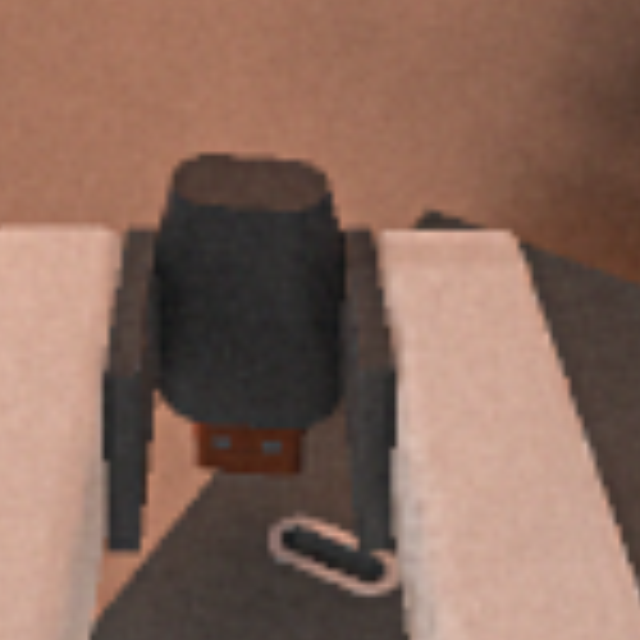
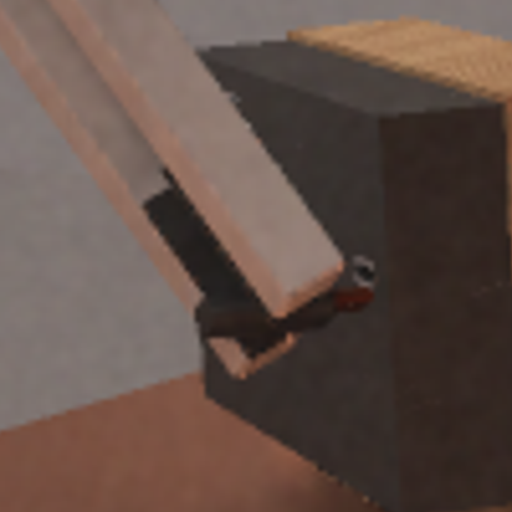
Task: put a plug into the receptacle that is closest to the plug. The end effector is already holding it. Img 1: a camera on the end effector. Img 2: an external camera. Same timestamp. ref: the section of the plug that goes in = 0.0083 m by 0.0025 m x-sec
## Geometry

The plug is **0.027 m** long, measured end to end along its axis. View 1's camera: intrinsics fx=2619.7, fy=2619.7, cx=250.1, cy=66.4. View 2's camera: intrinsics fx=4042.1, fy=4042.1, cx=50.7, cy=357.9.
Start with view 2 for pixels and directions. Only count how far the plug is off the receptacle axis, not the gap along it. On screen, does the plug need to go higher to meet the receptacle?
Yes
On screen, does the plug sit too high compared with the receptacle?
No
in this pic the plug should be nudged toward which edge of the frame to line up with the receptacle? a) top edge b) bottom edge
a
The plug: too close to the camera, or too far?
Too close
